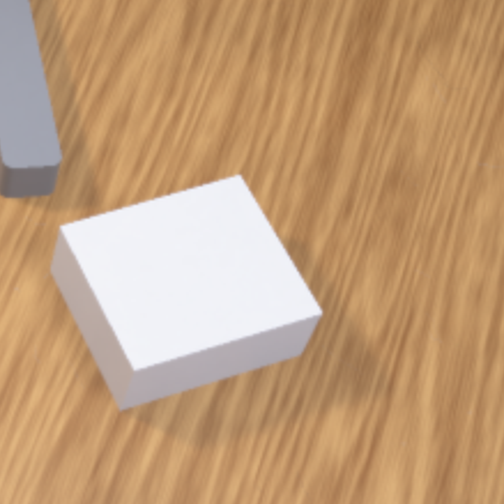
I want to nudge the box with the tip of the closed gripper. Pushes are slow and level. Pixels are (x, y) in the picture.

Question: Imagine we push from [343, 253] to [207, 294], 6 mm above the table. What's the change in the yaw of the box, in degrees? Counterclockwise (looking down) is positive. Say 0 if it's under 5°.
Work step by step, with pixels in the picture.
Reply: In the picture, it goes mostly left.
The center of mass is at [181, 291]. Projected to the push's height, it's at [176, 303].
The push's line passes through the center of mass.
Pushing left, through the center of mass, slides it with almost no turn.
Answer: 0
